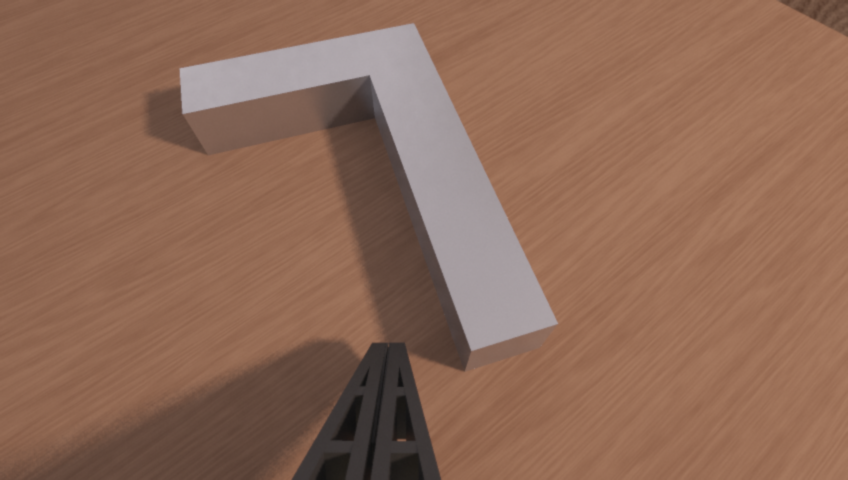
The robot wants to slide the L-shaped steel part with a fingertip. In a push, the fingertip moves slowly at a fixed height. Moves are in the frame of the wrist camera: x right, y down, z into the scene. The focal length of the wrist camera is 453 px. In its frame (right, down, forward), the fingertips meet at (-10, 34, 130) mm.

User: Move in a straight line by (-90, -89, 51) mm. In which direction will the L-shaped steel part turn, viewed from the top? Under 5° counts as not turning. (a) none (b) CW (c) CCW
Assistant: b

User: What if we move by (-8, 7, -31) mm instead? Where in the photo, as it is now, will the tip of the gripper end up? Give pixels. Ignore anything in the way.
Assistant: (340, 423)
